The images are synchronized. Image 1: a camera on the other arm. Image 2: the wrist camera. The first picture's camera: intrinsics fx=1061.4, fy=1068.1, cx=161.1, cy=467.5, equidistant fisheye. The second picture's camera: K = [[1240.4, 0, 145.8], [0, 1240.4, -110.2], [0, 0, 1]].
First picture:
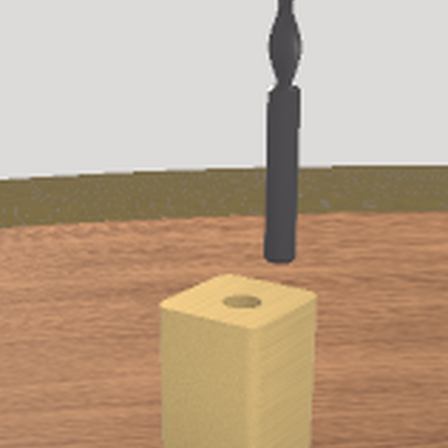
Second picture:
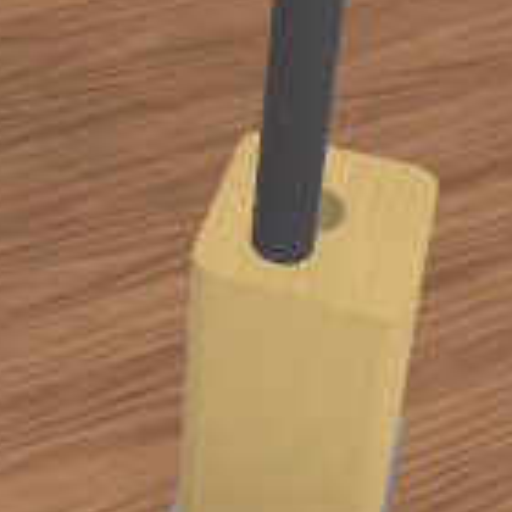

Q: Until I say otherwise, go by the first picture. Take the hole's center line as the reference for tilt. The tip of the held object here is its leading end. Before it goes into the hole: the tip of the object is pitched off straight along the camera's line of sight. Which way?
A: Toward the lens
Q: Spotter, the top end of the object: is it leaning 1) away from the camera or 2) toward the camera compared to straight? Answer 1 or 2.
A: 1
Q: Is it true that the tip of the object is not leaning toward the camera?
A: No
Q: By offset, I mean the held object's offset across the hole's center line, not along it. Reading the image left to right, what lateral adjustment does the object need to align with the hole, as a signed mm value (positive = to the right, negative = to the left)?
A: -9 mm
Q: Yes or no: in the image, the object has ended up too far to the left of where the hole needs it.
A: No
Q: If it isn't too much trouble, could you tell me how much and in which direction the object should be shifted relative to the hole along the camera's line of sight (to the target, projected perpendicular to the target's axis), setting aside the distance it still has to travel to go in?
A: 13 mm toward the camera
